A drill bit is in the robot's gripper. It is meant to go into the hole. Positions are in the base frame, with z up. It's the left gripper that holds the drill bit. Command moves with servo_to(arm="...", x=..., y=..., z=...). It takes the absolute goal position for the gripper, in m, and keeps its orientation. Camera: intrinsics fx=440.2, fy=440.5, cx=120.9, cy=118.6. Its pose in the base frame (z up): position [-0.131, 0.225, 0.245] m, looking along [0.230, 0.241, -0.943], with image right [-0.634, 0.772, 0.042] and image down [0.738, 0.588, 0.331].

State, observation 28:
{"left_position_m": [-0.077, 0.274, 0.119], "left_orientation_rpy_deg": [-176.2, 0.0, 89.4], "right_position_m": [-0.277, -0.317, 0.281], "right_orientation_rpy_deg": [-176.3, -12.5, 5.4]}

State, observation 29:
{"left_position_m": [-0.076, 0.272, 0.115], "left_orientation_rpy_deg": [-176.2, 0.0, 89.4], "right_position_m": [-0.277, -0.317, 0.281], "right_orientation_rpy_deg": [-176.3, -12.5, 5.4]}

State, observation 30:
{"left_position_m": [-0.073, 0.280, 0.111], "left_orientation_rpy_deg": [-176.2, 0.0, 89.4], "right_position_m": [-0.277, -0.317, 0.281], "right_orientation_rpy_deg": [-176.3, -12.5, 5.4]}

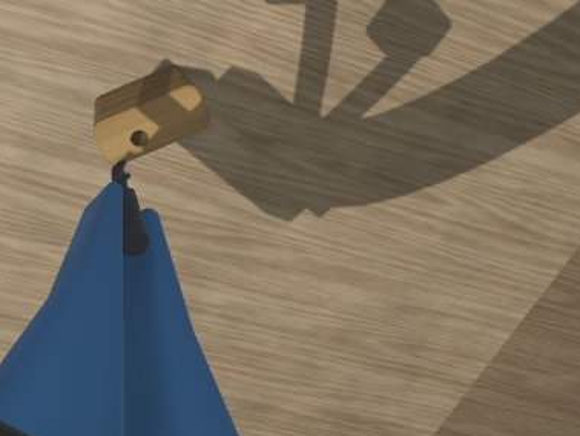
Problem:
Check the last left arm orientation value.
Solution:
[-176.2, 0.0, 89.4]
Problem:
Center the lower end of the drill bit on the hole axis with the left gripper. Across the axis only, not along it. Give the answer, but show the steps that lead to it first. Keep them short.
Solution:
Now at [-0.073, 0.280, 0.111]
Move by [-0.015, 0.001, 0.000]
x: -0.073 - 0.015 = -0.088
y: 0.280 + 0.001 = 0.281
z: 0.111 + 0.000 = 0.111
Answer: servo_to(arm="left", x=-0.088, y=0.281, z=0.111)
